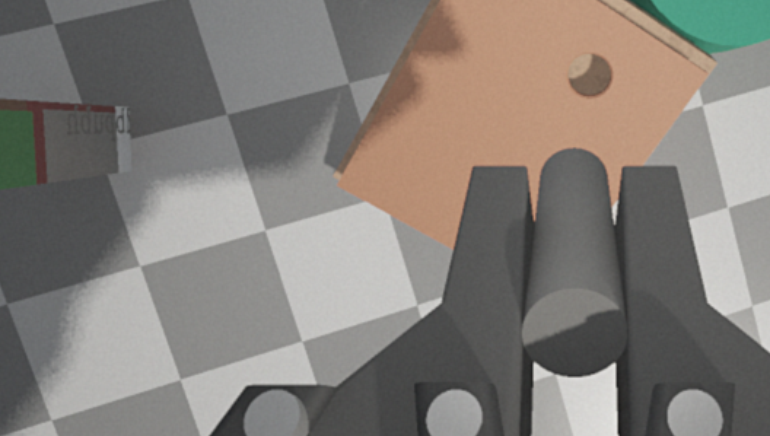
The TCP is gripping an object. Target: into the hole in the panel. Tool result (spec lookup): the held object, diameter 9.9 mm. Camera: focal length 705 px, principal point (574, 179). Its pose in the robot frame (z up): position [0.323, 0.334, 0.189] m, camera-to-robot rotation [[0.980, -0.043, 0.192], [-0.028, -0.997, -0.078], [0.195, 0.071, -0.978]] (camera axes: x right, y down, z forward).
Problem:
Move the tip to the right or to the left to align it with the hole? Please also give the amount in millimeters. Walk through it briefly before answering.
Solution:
Tip at (573, 179), hole at (589, 75)
Gap along the axis ≈ 65.7 mm
Pushed straight in, it lands at (574, 72)
Its miss has a component of 15.3 px to the left
Scale that way ≈ 4.34 px/mm
Offset = 15.3 / 4.34 = 3.5 mm
=> 3.5 mm right
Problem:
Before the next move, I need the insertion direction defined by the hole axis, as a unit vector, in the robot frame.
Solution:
[0.19, 0.30, -0.93]
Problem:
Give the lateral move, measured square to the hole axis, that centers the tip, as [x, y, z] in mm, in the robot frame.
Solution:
[3.5, -0.9, 0.4]
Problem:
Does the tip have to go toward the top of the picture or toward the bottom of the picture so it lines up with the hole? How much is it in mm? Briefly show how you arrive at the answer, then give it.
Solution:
Tip at (573, 179), hole at (589, 75)
Gap along the axis ≈ 65.7 mm
Pushed straight in, it lands at (574, 72)
Its miss has a component of 3.6 px toward the top of the picture
Scale that way ≈ 4.26 px/mm
Offset = 3.6 / 4.26 = 0.8 mm
=> 0.8 mm down
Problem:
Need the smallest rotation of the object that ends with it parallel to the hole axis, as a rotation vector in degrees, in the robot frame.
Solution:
[0, 0, 0]
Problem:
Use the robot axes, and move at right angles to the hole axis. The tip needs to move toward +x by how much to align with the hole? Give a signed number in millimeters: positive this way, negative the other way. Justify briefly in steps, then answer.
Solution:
Move to the right ≈ 3.5 mm, along [0.98, -0.03, 0.19]
Move toward the bottom of the picture ≈ 0.9 mm, along [0.03, -0.95, -0.30]
x: 3.5 × 0.98 + 0.9 × 0.03 = 3.5 mm
=> 3.5
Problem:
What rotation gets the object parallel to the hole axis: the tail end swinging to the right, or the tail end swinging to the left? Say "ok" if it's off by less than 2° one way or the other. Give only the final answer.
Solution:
ok
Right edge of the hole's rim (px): (611, 75)
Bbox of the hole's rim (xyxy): [567, 54, 611, 97]
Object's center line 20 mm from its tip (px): (574, 243)
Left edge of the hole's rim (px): (567, 75)
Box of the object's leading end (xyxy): [539, 147, 608, 211]
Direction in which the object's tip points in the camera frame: [0.00, -0.37, 0.93]
